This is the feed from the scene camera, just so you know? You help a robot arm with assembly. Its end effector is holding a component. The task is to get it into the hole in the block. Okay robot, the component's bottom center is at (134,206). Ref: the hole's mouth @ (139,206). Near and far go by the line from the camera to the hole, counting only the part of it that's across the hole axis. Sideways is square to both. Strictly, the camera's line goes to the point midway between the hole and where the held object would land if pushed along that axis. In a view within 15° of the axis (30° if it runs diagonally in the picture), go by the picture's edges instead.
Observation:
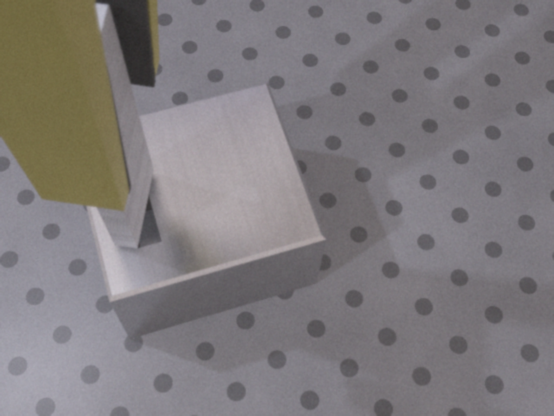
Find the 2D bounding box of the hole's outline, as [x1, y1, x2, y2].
[117, 165, 161, 248]

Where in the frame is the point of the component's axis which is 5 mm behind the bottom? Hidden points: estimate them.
(132,199)

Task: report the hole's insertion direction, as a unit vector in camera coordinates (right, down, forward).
[-0.03, 0.42, 0.91]

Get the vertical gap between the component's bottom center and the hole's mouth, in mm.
1.7 mm

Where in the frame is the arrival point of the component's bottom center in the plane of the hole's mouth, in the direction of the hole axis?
(135,209)

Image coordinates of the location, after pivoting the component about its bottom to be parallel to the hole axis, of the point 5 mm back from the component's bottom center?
(132,199)

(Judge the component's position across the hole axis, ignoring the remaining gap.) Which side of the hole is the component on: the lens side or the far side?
the lens side

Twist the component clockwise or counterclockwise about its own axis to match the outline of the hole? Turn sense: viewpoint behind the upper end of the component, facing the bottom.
Counterclockwise

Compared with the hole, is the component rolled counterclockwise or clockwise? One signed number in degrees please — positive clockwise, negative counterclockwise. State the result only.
+24.9
